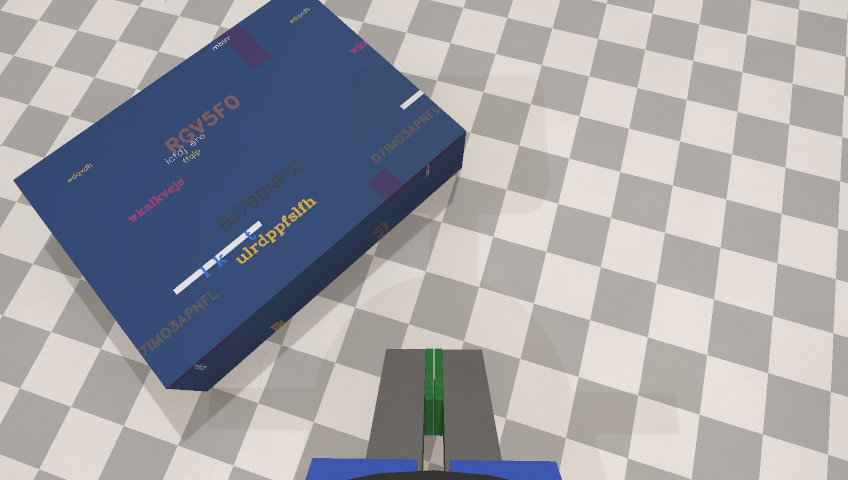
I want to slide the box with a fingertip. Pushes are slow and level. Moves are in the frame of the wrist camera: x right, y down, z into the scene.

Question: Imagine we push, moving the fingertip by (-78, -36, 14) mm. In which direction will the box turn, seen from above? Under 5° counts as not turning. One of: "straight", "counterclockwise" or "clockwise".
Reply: clockwise
